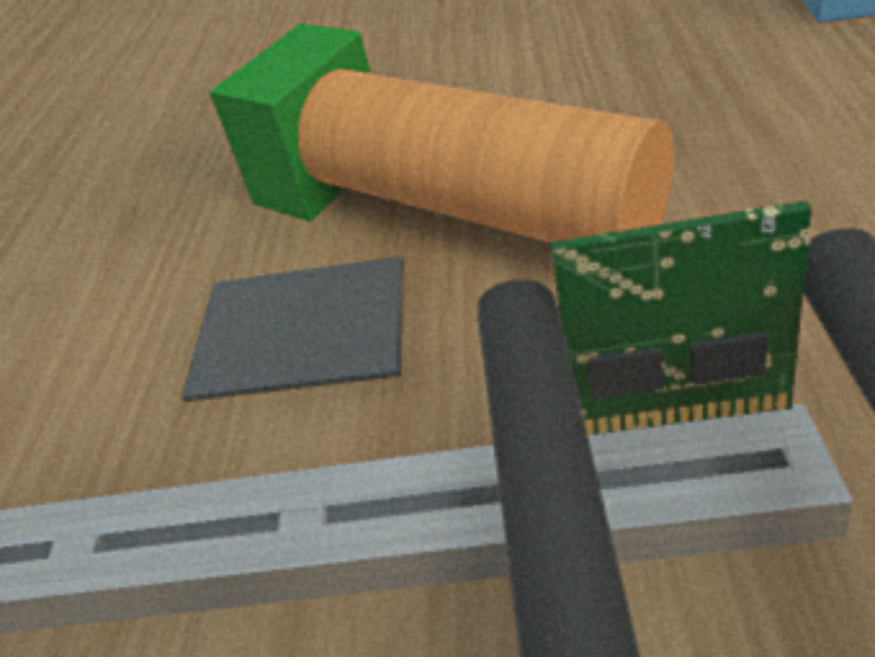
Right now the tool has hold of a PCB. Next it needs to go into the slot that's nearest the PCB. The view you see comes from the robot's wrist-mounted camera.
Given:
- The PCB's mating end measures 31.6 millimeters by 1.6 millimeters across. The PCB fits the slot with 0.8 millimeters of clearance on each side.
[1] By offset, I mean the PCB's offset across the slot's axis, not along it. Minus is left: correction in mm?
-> -0.6 mm
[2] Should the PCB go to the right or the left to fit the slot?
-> It should go to the left.
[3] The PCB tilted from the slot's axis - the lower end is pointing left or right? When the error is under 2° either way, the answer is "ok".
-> ok
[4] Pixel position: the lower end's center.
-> (681, 419)
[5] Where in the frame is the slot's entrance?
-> (677, 468)
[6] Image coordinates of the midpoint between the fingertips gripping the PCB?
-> (670, 282)
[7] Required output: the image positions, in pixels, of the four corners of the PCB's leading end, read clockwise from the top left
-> (575, 429), (787, 400), (792, 409), (577, 438)
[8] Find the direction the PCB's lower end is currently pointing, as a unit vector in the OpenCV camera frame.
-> [0.21, 0.80, 0.56]
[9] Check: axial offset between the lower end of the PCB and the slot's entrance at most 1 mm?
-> No
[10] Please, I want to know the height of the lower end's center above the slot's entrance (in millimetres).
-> 12.5
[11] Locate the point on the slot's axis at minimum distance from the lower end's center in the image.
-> (676, 419)
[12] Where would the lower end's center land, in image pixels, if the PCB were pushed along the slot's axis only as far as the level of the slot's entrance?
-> (682, 468)
